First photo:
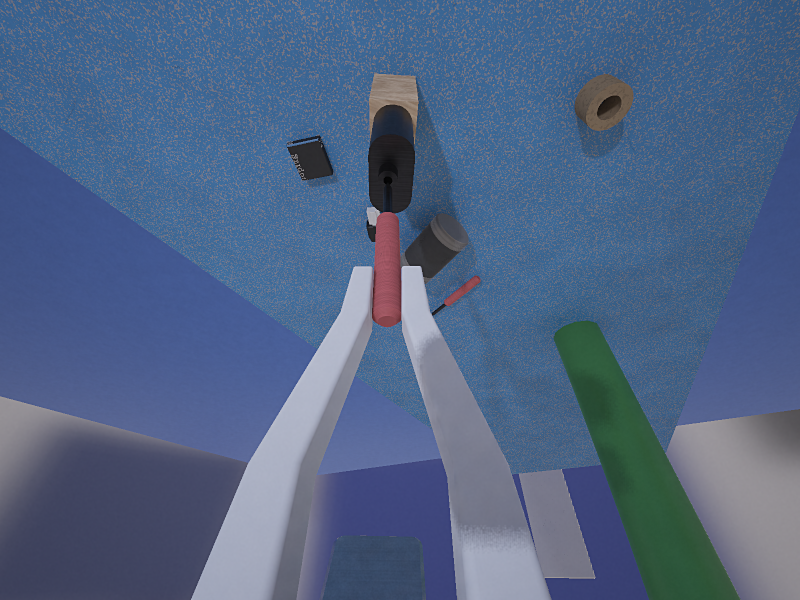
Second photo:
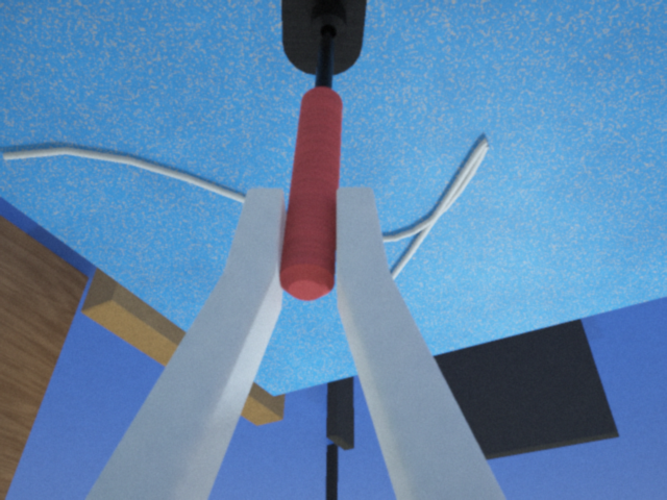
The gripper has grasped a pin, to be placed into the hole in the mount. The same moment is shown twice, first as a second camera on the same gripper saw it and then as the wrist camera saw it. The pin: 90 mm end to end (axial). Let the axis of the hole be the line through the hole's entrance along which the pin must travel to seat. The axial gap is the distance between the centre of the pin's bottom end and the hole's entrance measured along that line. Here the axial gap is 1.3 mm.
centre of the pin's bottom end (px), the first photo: (387, 182)
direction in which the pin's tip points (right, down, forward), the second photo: [0.04, -0.76, 0.65]
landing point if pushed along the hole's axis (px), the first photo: (387, 181)
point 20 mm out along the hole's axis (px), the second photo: (326, 70)
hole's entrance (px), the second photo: (328, 32)
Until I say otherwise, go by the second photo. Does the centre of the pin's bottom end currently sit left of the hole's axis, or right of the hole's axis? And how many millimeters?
left, 0.1 mm
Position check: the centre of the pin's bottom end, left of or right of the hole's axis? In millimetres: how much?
left, 0.1 mm
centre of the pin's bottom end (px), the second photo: (328, 32)
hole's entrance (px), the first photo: (387, 180)
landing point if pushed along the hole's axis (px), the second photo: (328, 30)
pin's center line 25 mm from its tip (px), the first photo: (387, 209)
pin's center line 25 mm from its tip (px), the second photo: (323, 82)
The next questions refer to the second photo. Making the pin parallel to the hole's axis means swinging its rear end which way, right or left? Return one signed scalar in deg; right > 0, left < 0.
+1.4
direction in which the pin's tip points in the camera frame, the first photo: [-0.02, -0.75, 0.66]
